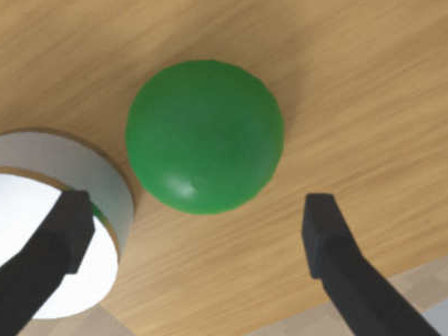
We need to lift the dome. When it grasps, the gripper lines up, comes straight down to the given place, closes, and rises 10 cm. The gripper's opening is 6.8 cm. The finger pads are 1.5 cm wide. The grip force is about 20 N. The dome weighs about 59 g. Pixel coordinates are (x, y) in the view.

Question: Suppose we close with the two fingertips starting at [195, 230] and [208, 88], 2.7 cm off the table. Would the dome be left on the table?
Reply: Yes
